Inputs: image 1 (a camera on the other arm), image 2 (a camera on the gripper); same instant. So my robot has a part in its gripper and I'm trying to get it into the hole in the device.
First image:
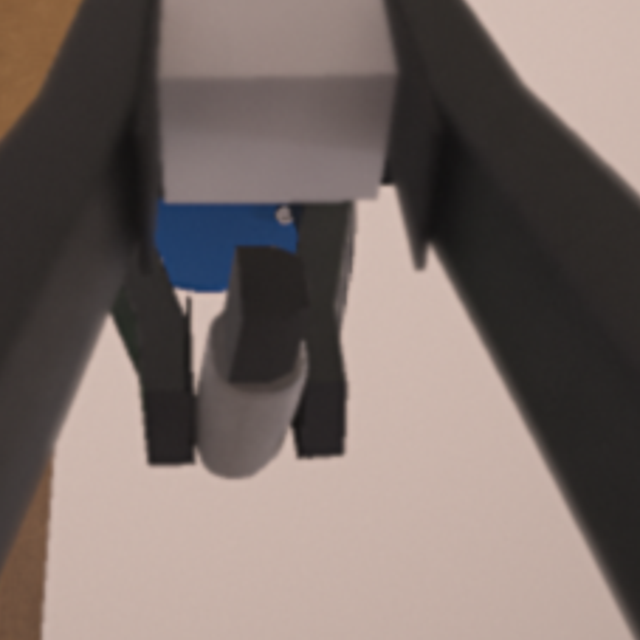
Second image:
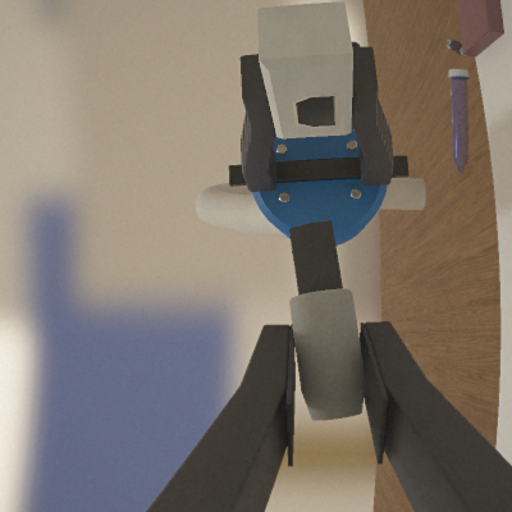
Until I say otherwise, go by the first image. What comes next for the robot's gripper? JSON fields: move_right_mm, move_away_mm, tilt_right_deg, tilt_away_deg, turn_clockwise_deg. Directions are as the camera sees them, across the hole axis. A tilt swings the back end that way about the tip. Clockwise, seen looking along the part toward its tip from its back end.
{"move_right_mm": -2.9, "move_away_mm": -1.2, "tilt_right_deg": 6, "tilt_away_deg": 6, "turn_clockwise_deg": -3}
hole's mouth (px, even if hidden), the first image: [256, 115]
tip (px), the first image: [274, 280]
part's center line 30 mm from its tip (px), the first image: [240, 413]
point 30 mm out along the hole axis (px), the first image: [250, 285]
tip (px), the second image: [309, 230]
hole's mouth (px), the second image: [315, 112]
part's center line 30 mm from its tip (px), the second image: [331, 374]
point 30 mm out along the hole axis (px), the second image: [323, 230]
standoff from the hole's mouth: 30 mm
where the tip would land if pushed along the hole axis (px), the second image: [303, 110]
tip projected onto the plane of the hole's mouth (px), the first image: [285, 108]
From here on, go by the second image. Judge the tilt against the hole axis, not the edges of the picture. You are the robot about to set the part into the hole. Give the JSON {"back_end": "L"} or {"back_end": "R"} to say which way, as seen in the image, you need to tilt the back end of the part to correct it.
{"back_end": "L"}
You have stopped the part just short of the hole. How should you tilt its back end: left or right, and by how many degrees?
Left, 7°
